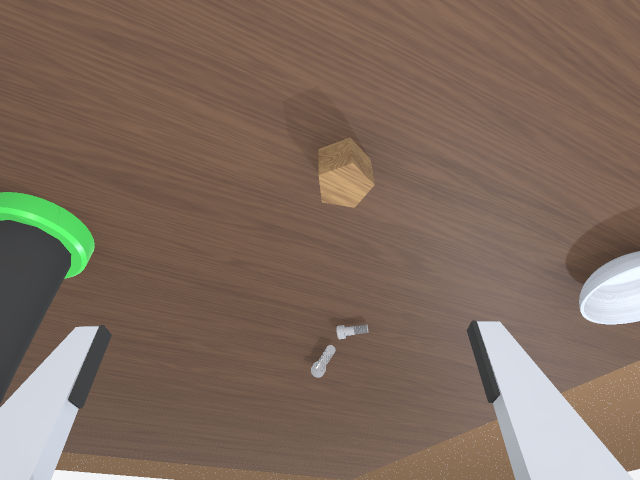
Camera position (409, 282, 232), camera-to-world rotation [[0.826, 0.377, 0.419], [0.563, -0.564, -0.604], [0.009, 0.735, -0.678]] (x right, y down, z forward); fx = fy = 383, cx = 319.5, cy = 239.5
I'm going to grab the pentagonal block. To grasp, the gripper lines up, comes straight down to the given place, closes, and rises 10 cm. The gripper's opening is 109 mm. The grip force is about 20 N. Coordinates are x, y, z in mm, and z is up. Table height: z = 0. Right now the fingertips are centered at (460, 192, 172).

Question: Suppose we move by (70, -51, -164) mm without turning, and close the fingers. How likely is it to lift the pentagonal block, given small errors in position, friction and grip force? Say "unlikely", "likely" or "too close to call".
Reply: too close to call

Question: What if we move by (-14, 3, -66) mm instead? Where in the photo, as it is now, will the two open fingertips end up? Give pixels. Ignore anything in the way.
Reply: (134, 169) and (407, 165)

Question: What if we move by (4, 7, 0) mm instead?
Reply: (129, 323) and (498, 318)

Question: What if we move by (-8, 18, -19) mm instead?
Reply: (118, 240) and (482, 235)

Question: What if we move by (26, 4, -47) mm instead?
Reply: (219, 240) and (487, 236)

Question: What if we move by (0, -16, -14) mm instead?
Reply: (111, 313) and (420, 309)

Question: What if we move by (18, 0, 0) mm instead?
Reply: (167, 344) and (505, 339)

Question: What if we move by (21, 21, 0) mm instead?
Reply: (200, 318) and (574, 314)

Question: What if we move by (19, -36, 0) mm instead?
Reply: (138, 384) and (426, 380)
